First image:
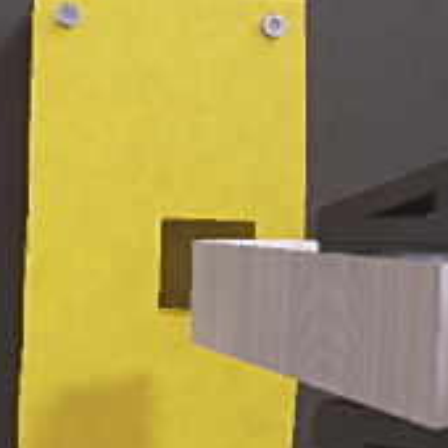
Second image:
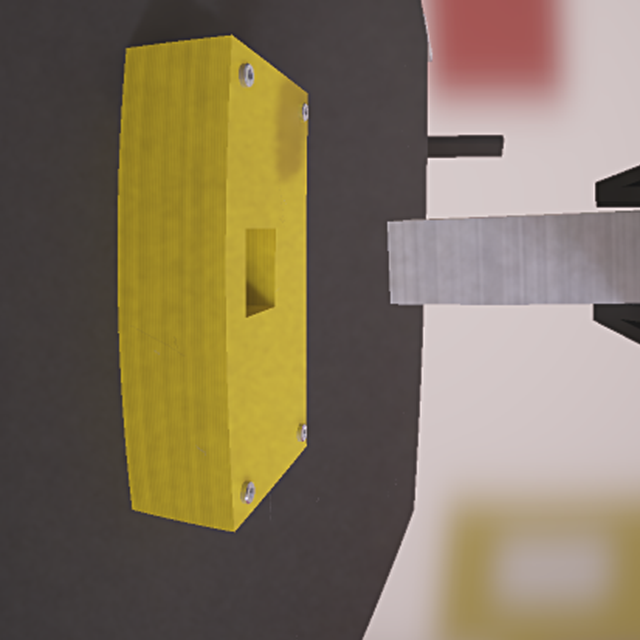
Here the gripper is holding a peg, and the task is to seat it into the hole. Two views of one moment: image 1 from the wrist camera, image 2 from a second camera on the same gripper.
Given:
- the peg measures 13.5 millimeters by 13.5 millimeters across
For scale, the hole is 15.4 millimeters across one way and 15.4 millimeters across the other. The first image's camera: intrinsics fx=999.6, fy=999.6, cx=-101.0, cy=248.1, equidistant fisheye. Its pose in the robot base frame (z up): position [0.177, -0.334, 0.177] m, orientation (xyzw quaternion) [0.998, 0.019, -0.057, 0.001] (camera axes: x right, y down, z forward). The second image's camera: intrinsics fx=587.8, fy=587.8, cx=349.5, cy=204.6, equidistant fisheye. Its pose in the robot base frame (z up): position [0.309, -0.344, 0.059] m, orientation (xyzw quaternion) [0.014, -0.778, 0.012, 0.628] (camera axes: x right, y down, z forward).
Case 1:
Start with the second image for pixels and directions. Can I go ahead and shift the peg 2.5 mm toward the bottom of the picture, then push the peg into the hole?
Not yet. Tilt the peg's rear end 13° to the far side, pivoting on its leading end. Twist it 2° clockwise, as seen from its rear end. Then make that move, and slide it straight in.
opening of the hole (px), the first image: (207, 267)
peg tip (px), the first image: (237, 290)
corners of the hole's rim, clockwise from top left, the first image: (161, 217), (255, 221), (251, 318), (157, 315)
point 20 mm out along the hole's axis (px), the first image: (234, 270)
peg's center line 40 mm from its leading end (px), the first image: (409, 324)
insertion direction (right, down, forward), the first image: [0.11, 0.00, 0.99]
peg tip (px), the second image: (402, 259)
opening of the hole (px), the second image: (261, 270)
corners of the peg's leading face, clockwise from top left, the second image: (387, 221), (413, 219), (416, 292), (390, 303)
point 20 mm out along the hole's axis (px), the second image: (369, 273)
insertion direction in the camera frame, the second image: [-0.98, 0.00, 0.21]
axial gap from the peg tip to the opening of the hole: 25.7 mm
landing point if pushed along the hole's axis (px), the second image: (262, 256)
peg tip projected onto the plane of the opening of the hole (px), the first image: (202, 283)
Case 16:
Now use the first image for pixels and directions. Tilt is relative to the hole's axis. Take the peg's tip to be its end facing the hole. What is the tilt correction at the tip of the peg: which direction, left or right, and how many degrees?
Right, 12°
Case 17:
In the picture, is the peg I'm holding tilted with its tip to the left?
Yes
